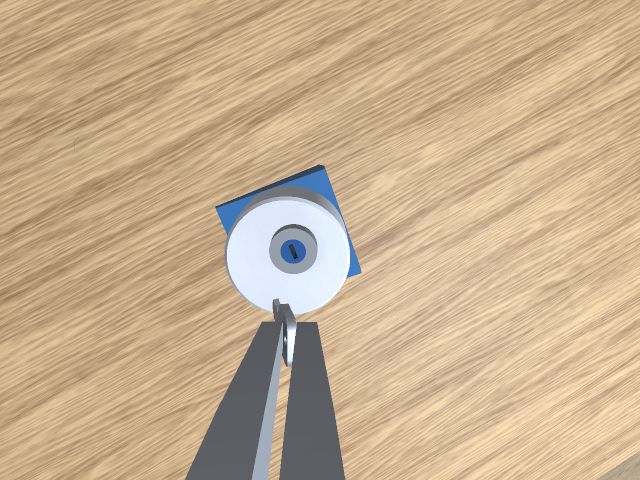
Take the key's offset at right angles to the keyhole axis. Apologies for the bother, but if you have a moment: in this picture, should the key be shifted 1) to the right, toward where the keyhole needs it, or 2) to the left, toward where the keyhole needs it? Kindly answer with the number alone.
1

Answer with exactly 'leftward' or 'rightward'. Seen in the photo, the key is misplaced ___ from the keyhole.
leftward

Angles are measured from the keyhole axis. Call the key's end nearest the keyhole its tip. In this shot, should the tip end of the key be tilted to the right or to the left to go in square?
It should be tilted to the right.

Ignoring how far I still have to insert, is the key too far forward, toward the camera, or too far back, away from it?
It's too far forward.

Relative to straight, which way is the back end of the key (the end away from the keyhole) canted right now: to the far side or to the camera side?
Camera side

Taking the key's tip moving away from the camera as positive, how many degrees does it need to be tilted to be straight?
-6°

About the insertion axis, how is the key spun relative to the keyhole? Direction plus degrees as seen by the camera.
CW 21°

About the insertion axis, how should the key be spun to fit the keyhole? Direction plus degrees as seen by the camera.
CCW 21°
